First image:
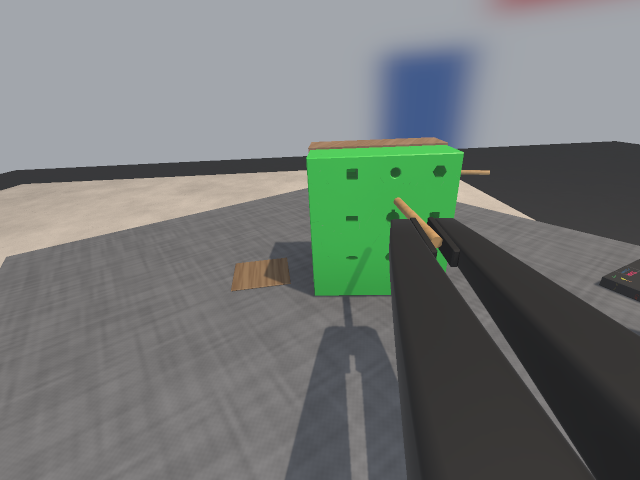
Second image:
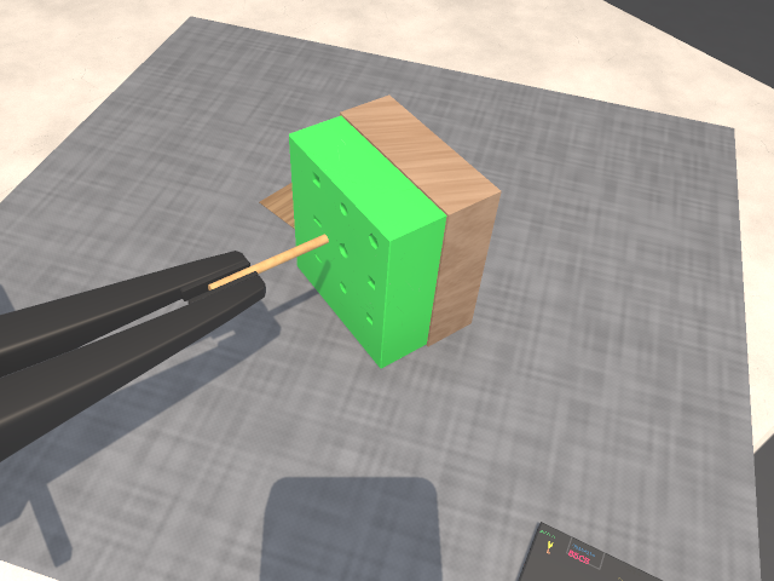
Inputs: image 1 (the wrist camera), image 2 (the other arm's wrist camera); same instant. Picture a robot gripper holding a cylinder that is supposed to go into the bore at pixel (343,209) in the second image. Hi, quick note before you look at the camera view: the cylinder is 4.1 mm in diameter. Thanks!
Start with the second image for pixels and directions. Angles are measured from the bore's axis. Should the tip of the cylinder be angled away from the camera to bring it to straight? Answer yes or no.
no
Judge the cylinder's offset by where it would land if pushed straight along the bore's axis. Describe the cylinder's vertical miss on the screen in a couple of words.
Too far down
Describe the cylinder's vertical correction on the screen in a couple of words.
Move it up
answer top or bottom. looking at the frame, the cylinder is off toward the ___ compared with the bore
bottom
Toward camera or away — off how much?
9 mm away from the camera.
